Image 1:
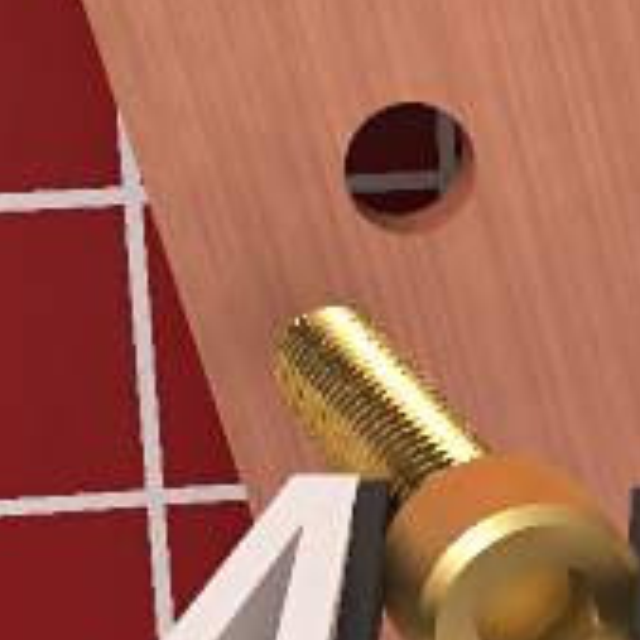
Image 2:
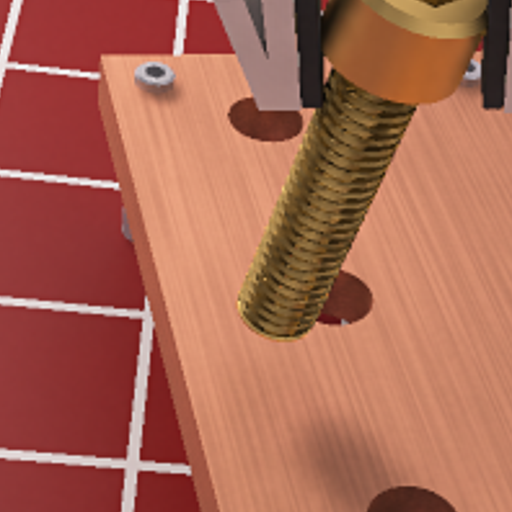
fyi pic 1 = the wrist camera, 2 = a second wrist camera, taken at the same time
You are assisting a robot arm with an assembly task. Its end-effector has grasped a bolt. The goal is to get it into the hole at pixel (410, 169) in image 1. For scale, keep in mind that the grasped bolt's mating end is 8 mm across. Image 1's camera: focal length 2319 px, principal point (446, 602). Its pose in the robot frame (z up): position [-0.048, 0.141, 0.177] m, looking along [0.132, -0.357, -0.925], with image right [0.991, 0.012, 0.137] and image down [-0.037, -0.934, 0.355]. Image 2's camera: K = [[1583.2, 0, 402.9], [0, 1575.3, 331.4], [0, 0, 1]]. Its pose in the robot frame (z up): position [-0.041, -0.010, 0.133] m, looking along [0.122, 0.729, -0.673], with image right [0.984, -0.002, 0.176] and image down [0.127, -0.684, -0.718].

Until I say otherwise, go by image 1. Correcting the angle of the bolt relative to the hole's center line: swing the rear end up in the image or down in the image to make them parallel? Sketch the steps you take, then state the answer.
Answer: Tip at (330, 361)
30 mm back along its center line: (471, 539)
If it were straight, that would be at (381, 506)
The difference has a component of 40.8 px down in the image
At about 17.52 px/mm, that's 40.8 / 17.52 = 2.3 mm
Its rear end leans asin(2.3 / 30) = 4° that way, so its tip points up in the image
Answer: Up

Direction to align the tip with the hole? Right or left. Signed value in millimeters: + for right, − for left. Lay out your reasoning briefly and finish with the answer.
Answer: Tip at (330, 361), hole at (410, 169)
Gap along the axis ≈ 7.0 mm
Pushed straight in, it lands at (321, 334)
Its miss has a component of 91.1 px left
Scale that way ≈ 14.73 px/mm
Offset = 91.1 / 14.73 = 6.2 mm
Answer: 6.2

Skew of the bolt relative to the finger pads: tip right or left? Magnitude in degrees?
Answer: Left, 19°

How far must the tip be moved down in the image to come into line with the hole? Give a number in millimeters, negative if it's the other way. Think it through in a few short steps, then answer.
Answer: Tip at (330, 361), hole at (410, 169)
Gap along the axis ≈ 7.0 mm
Pushed straight in, it lands at (321, 334)
Its miss has a component of 162.8 px down in the image
Scale that way ≈ 14.61 px/mm
Offset = 162.8 / 14.61 = 11.1 mm
Answer: -11.1
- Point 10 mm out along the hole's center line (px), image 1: (429, 198)
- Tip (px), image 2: (275, 312)
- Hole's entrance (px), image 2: (330, 295)
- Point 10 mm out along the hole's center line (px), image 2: (345, 222)
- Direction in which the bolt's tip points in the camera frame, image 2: [-0.34, 0.63, 0.70]
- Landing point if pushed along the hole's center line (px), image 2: (266, 363)
